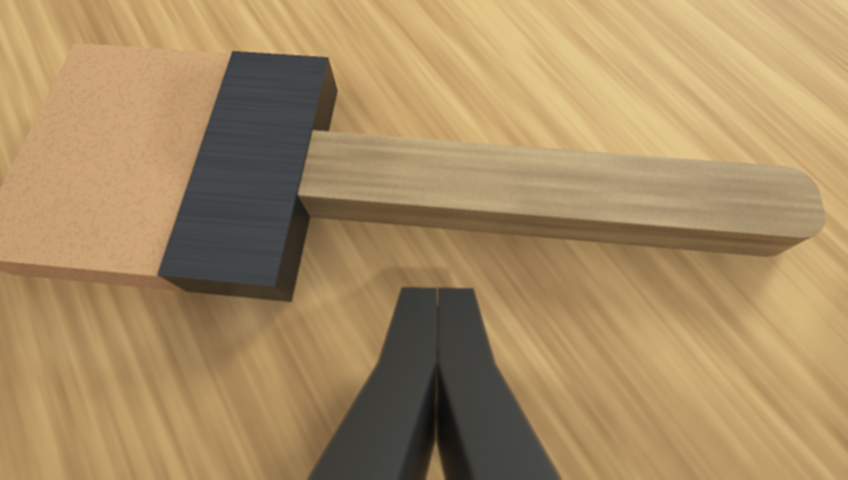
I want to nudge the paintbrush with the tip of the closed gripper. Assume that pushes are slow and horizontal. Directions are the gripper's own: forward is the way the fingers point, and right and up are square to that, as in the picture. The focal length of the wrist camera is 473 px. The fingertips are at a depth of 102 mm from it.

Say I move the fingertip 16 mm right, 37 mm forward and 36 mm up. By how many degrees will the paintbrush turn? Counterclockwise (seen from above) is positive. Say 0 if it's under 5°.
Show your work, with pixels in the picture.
The push goes from (437, 324) to (502, 125).
In the picture, it goes mostly up.
The center of mass is at (304, 173).
The push's line passes right of the center of mass.
Pushing up, right of the center of mass, turns it counterclockwise.
Answer: 20
